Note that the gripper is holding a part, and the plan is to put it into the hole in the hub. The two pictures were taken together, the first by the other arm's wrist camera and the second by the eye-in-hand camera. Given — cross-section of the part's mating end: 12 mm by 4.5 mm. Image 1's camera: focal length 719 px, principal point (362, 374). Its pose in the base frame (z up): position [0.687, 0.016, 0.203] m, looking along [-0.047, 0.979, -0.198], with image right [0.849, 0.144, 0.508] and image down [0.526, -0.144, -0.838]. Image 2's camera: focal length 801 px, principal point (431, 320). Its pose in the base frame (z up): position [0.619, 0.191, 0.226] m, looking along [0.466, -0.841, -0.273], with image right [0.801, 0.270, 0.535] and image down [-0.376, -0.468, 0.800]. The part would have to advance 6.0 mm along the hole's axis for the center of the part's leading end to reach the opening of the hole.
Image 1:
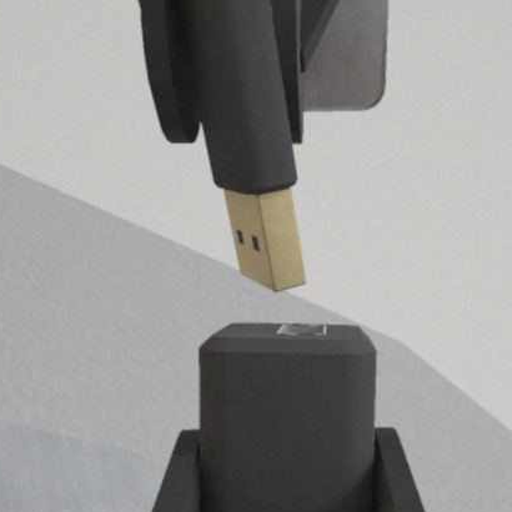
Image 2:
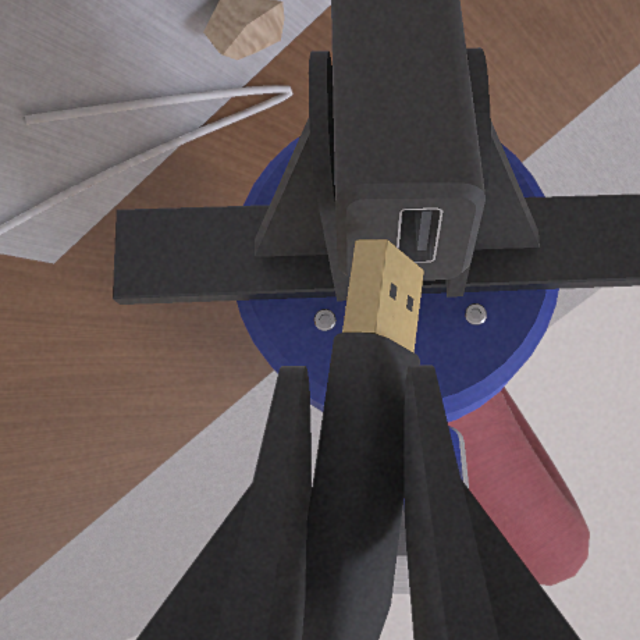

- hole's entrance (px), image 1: (303, 329)
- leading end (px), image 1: (272, 279)
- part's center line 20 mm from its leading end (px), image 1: (242, 116)
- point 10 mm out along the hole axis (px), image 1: (304, 247)
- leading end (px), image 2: (391, 254)
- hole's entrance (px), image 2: (418, 236)
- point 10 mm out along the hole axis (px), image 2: (423, 299)
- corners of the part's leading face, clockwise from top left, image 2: (354, 239), (387, 238), (424, 269), (394, 269)
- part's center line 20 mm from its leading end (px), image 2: (370, 409)
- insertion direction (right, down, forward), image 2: [-0.07, -0.88, 0.47]
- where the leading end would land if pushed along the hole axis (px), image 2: (389, 216)
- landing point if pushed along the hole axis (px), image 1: (272, 325)
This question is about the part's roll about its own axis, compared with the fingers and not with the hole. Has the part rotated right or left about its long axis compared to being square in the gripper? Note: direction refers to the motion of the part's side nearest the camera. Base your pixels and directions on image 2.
left
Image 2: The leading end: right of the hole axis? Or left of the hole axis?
left
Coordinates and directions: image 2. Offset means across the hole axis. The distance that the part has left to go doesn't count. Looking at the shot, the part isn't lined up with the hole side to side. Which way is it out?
Left
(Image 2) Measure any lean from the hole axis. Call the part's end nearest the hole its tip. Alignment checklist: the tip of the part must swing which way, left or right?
left
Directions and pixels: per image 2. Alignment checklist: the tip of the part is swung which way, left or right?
right
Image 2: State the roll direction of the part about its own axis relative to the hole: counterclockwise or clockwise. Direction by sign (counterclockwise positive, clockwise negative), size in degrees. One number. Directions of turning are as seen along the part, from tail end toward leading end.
26
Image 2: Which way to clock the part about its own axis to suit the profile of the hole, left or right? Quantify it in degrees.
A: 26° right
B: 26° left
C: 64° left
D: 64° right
A
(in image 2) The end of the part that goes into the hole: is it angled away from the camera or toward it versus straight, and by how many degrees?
Toward the camera, 14°
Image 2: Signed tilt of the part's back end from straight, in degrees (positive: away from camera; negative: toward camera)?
+14°
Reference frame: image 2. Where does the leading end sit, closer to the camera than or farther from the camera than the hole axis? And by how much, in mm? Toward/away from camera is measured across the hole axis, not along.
5 mm closer
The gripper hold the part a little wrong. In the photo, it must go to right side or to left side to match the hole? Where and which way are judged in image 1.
Right side
